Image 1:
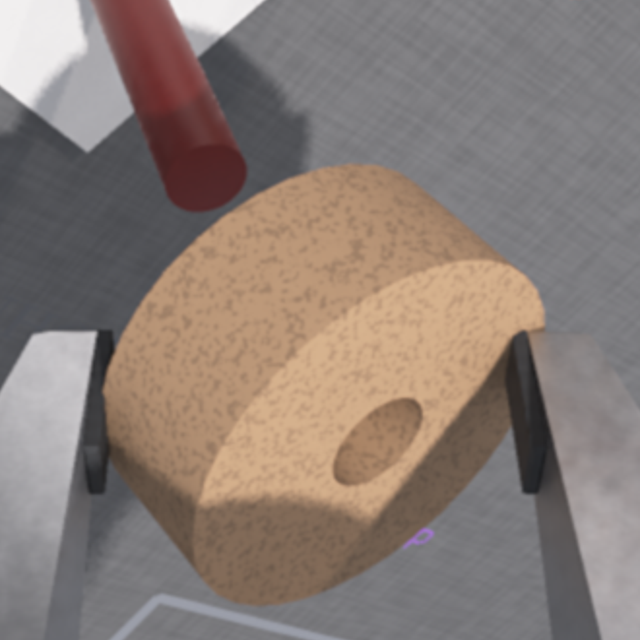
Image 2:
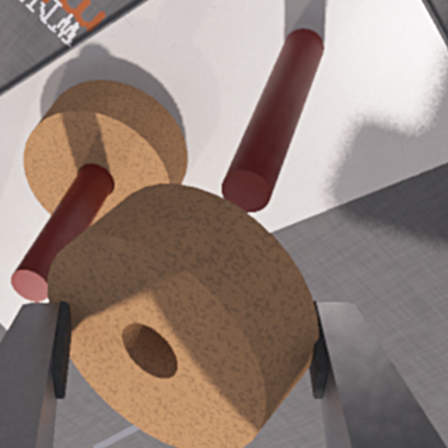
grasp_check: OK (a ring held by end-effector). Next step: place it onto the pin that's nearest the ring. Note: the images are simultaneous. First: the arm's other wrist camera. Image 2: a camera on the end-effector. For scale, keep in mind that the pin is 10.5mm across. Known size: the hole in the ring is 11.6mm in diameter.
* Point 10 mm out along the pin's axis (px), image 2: x=234, y=221
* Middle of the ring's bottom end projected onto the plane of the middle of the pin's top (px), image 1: x=205, y=171
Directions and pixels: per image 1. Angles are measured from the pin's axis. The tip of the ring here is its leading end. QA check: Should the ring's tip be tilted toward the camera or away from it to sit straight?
The tip should be tilted 6° away from the camera.
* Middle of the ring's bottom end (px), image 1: x=278, y=339
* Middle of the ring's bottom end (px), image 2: x=207, y=293
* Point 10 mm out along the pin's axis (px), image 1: x=228, y=230
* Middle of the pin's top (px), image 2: x=245, y=192
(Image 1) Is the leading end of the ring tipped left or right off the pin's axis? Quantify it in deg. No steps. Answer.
Left, 17 degrees
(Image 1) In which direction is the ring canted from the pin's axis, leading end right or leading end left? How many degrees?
Left, 17 degrees
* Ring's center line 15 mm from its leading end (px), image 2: x=158, y=342
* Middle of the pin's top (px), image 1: x=206, y=178
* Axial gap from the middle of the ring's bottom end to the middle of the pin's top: 30.2 mm
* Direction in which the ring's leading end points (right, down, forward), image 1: [-0.57, -0.59, 0.57]
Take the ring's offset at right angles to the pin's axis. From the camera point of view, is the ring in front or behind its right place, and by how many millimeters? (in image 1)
In front, 1.1 mm
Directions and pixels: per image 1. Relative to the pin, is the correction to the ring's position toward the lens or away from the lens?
Away from the lens
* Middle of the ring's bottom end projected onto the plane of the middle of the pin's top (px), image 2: x=245, y=196
